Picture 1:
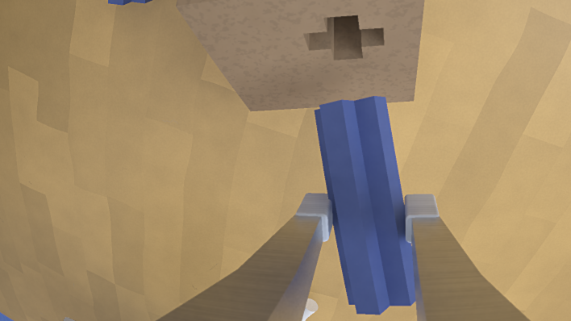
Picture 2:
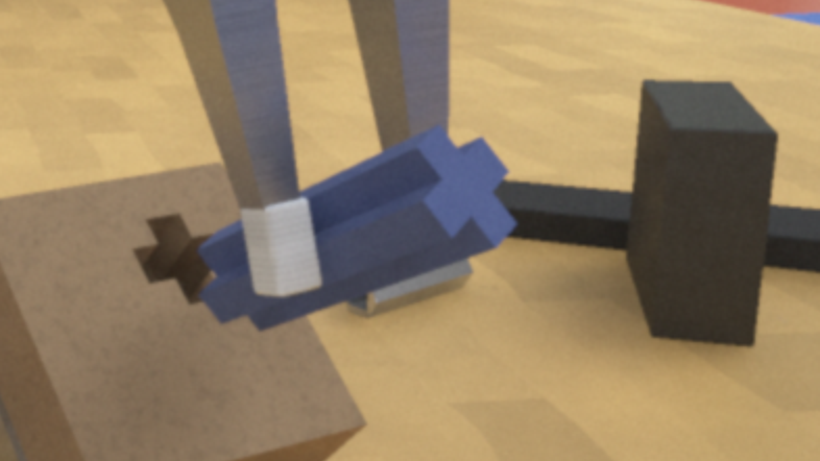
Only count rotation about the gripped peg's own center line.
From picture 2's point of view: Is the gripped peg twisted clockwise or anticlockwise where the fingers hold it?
anticlockwise

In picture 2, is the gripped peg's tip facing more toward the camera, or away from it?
away

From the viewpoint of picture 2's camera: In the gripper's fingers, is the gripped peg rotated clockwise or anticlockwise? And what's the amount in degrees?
25° anticlockwise
